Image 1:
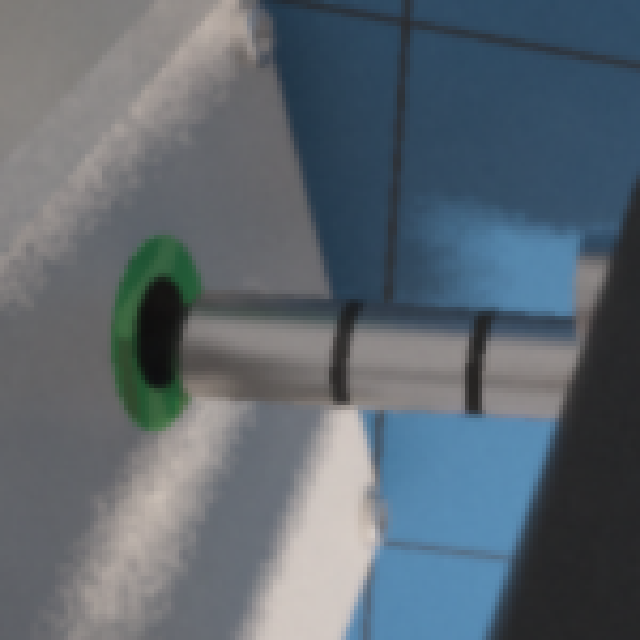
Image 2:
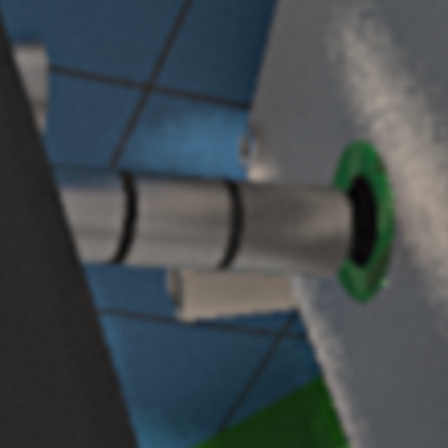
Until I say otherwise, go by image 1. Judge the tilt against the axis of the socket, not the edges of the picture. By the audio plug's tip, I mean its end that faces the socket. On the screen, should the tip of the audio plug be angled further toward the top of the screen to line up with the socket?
No
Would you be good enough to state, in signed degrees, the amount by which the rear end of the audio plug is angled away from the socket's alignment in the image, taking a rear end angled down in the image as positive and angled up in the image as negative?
+5°
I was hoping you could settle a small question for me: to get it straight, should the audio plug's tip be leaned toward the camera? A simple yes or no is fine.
No
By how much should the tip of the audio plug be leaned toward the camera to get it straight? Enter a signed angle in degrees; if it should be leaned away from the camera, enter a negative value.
-4°
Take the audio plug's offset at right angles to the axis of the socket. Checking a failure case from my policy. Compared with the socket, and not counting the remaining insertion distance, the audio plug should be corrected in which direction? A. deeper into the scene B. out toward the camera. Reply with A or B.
A
